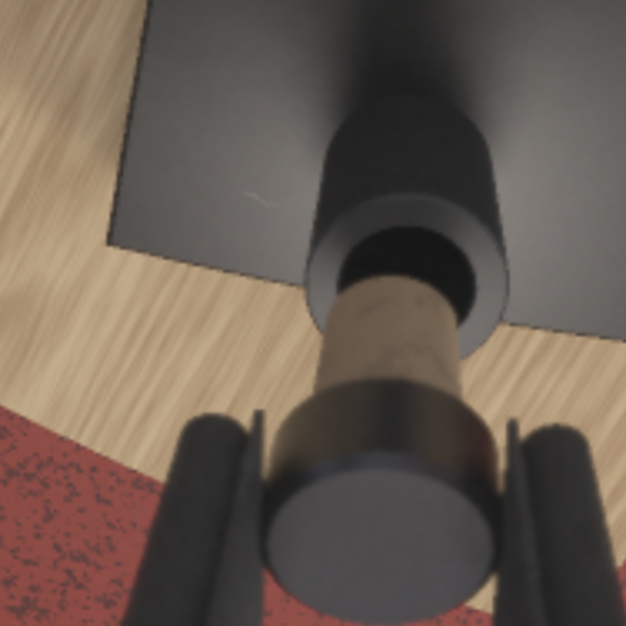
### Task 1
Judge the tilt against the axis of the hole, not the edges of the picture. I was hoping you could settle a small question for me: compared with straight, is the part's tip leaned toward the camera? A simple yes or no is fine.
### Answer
Yes

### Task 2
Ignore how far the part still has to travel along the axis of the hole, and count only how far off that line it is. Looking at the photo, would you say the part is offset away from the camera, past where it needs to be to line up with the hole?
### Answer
No

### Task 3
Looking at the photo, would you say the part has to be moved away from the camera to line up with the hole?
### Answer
Yes

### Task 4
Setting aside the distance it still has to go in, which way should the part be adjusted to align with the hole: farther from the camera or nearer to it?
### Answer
Farther

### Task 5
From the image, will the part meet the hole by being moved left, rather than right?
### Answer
No

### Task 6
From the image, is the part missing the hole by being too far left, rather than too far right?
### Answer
Yes
